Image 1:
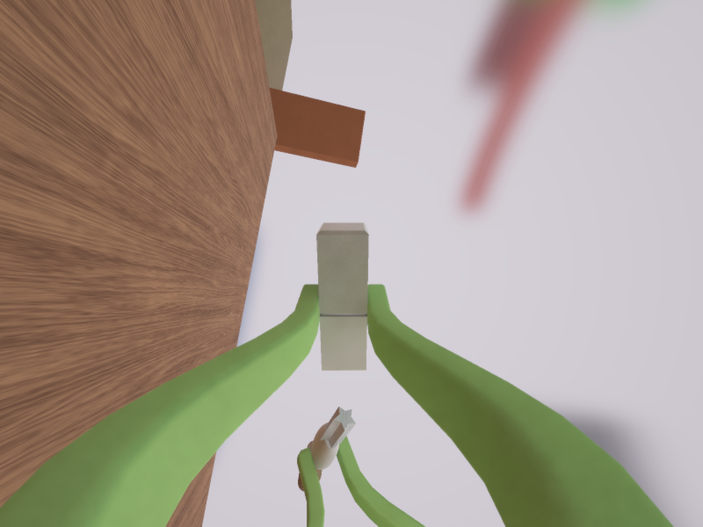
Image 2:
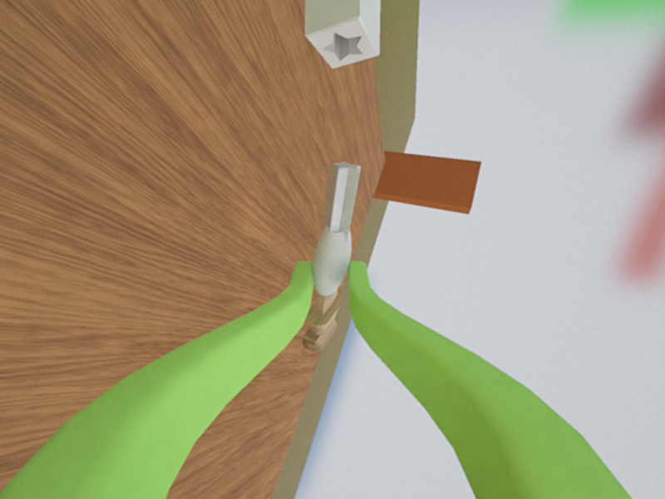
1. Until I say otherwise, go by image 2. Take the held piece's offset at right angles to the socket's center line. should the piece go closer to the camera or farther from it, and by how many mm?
closer to the camera, 2.5 mm

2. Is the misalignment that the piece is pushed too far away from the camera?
Yes

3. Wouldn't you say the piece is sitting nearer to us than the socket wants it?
No

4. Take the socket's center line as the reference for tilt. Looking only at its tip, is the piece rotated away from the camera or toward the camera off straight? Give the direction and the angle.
Toward the camera, 26°

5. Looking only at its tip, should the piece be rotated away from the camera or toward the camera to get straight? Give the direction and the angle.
Away from the camera, 26°

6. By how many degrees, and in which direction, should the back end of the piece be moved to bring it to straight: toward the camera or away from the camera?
26°, toward the camera

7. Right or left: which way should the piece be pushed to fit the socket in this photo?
It should be pushed to the left.

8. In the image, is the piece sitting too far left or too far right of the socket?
Right

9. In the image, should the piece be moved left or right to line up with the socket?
Left

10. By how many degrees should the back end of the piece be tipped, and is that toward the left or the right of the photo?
8°, toward the right.

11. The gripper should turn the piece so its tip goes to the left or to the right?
So the tip goes to the left.
